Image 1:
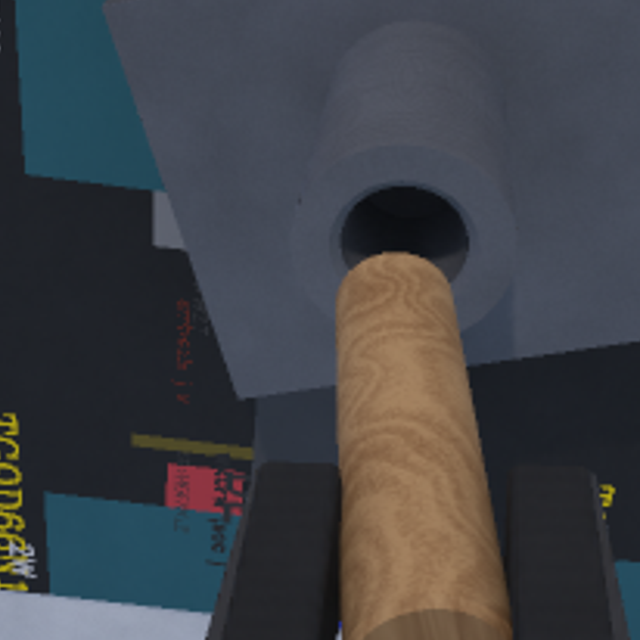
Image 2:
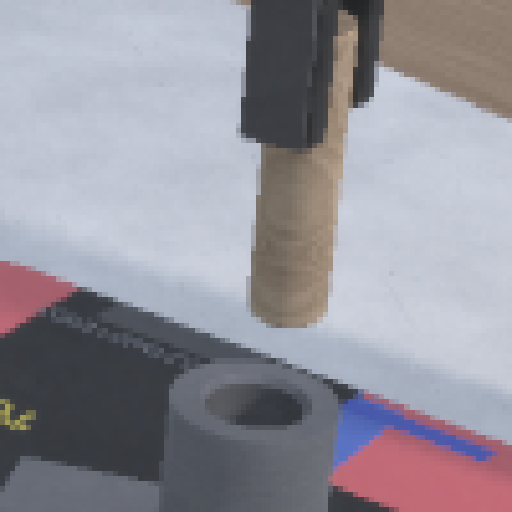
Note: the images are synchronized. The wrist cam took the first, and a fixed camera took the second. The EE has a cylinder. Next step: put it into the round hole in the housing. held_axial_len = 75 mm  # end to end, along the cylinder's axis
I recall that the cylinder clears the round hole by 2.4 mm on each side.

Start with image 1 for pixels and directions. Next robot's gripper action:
Tilt the cylinder's tail end 6 degrees left, pivoting on its tip. Shift the cylinder 4.8 mm to the far side. Then push it straight in.
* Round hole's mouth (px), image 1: (404, 249)
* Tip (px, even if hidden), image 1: (394, 301)
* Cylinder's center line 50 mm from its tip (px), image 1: (415, 510)
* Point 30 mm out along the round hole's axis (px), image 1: (396, 341)
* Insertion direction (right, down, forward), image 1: [0.04, -0.53, 0.85]
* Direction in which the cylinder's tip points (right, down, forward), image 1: [-0.06, -0.52, 0.85]
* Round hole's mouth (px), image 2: (255, 400)
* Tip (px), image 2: (286, 309)
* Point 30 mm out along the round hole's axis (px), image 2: (269, 288)
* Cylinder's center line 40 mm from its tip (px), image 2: (302, 159)
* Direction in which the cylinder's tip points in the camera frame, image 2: [-0.01, 0.81, 0.58]
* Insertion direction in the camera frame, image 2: [-0.05, 0.86, 0.51]
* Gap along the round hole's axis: 25.8 mm
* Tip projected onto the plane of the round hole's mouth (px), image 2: (274, 405)
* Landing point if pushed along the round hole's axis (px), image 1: (401, 225)

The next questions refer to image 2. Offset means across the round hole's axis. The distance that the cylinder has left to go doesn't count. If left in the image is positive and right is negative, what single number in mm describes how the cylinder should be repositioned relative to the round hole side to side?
+4.7 mm

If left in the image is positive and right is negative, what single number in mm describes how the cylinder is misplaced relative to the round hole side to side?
-4.7 mm
